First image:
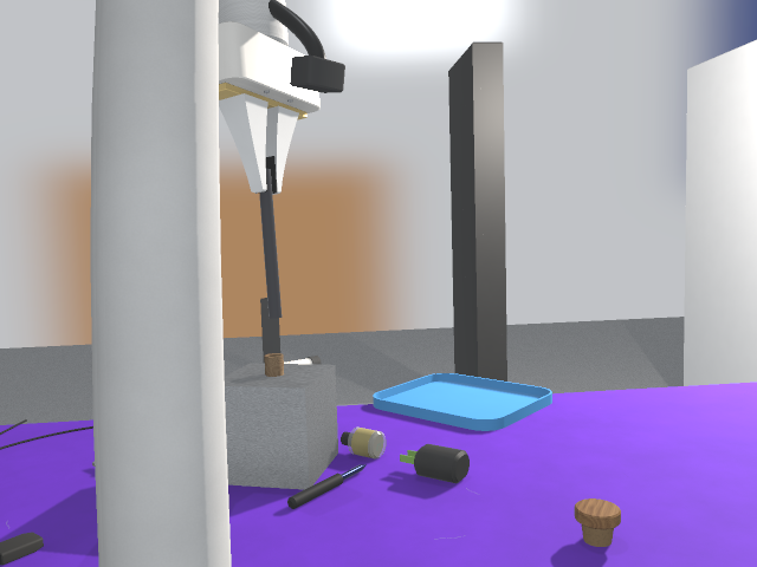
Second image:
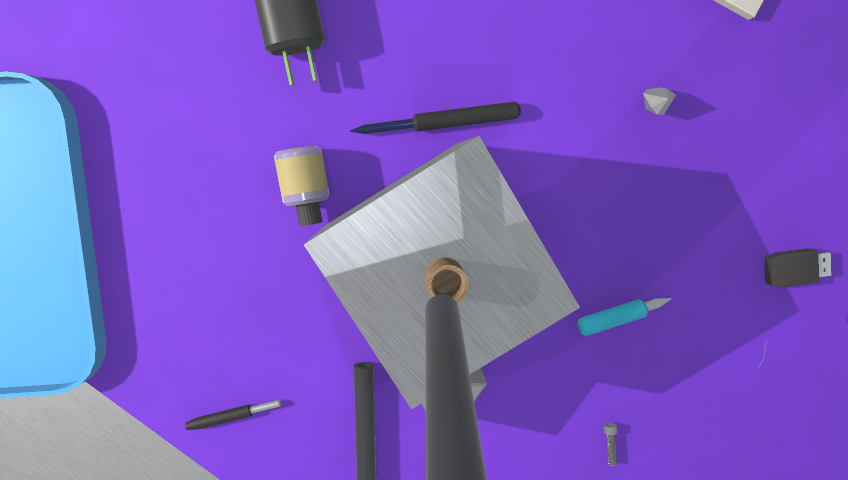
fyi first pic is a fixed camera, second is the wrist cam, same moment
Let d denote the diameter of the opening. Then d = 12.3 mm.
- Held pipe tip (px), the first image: (275, 318)
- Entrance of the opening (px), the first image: (273, 355)
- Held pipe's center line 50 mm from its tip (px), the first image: (271, 263)
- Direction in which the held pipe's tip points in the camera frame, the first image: [0.08, 1.00, -0.02]
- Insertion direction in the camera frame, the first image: [0.03, 1.00, 0.09]
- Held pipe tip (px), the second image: (442, 310)
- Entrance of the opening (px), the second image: (448, 285)
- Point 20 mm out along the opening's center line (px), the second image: (452, 296)
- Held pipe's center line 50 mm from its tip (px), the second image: (447, 379)
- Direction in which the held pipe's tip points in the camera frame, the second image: [0.00, -0.24, 0.97]
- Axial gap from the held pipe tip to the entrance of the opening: 33 mm
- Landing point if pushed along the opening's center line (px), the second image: (435, 289)
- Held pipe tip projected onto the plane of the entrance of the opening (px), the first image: (277, 354)
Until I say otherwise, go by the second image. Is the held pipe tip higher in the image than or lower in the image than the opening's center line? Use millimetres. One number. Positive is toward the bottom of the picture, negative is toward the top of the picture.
2
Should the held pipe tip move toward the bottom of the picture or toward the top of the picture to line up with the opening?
Up
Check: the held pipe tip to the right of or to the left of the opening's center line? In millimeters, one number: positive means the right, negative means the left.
-5
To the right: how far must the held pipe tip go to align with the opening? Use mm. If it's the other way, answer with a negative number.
5
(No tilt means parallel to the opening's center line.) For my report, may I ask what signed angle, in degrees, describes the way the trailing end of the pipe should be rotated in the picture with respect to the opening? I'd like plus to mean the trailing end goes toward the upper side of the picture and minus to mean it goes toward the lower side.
+7°
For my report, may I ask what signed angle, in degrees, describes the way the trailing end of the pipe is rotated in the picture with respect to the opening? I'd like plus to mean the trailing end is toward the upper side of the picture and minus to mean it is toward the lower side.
-7°
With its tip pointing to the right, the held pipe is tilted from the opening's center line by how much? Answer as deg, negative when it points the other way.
3
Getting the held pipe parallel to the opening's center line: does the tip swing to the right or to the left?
Left
